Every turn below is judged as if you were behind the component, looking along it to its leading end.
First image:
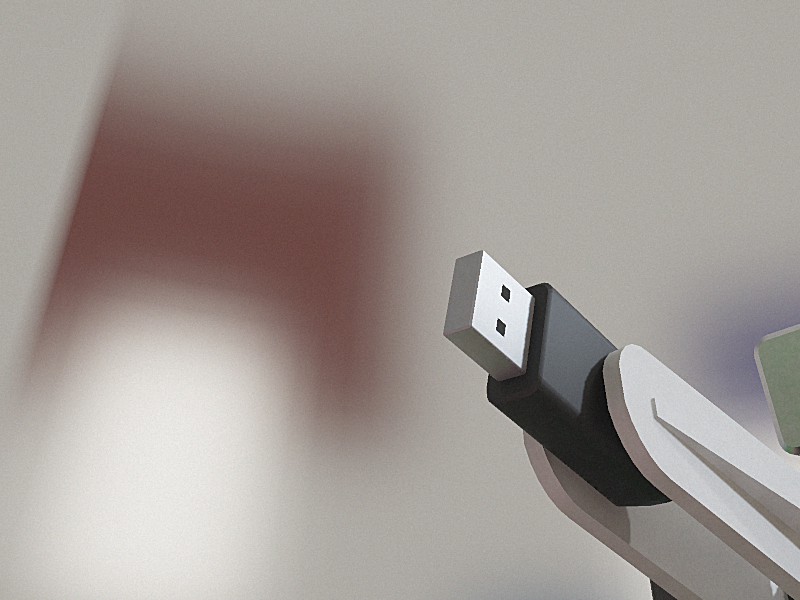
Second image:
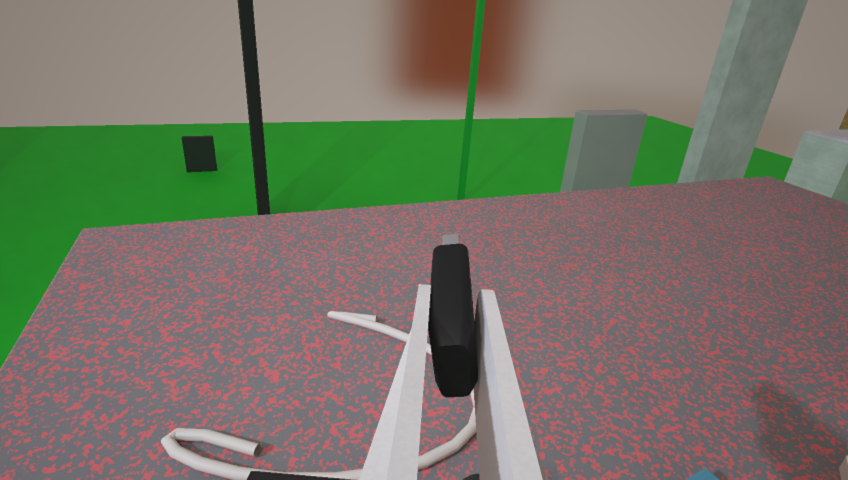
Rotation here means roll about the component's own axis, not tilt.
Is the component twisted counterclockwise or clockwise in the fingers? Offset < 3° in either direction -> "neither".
Counterclockwise

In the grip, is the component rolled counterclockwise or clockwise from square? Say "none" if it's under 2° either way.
Counterclockwise
